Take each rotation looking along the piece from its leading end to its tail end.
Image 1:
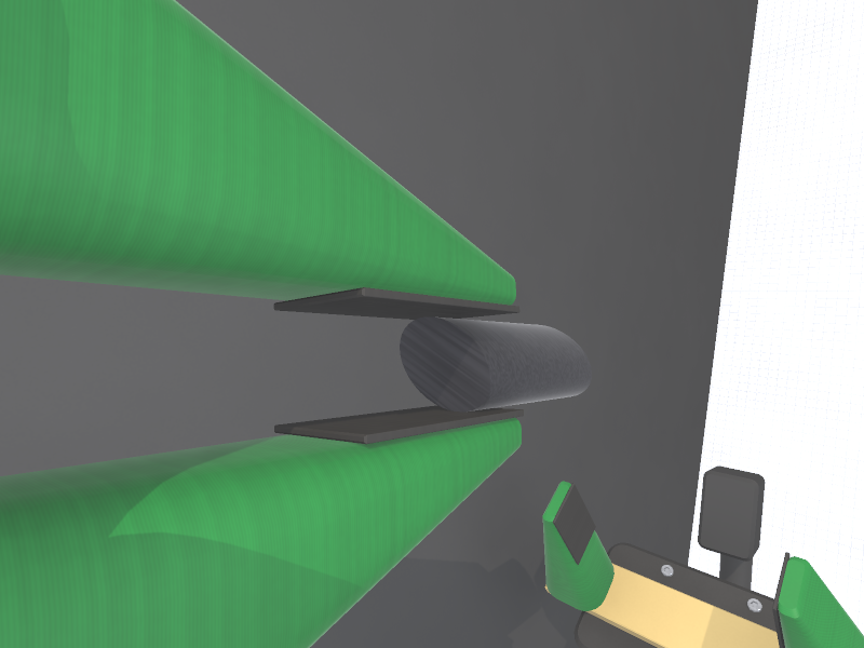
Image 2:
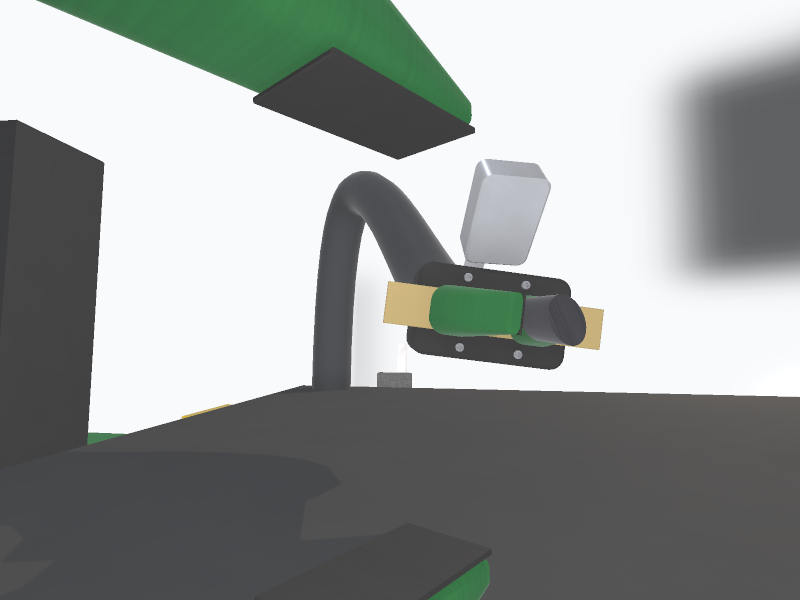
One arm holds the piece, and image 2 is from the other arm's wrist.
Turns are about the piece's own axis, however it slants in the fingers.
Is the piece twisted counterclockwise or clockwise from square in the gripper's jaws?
Counterclockwise

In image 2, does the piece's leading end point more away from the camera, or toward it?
Toward

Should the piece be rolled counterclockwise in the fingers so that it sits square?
No

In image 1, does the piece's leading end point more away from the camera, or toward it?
Away
